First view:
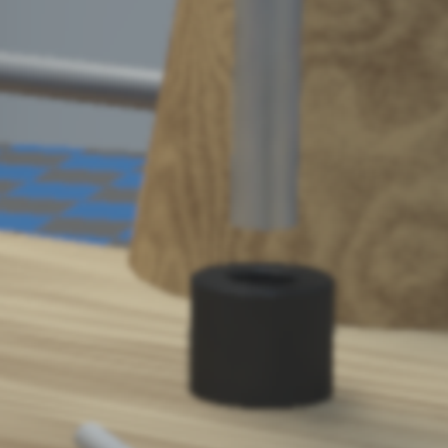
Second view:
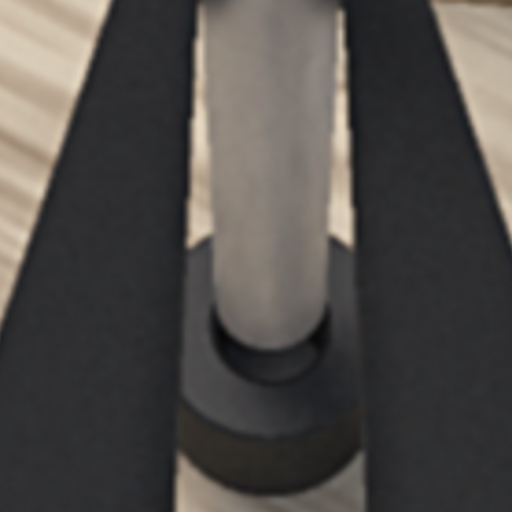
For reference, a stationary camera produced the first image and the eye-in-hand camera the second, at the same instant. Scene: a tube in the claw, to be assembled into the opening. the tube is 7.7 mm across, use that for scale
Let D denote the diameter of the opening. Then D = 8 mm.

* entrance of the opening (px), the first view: (262, 276)
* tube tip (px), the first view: (263, 223)
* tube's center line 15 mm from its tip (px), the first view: (266, 95)
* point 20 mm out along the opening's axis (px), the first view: (266, 106)
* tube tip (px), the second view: (270, 295)
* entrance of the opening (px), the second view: (270, 325)
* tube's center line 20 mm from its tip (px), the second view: (270, 181)
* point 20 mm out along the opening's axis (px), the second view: (270, 218)
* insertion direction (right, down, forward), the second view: [0.00, 0.50, 0.87]
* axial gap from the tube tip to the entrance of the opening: 6 mm
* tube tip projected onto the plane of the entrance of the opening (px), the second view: (270, 327)
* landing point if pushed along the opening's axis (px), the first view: (262, 276)
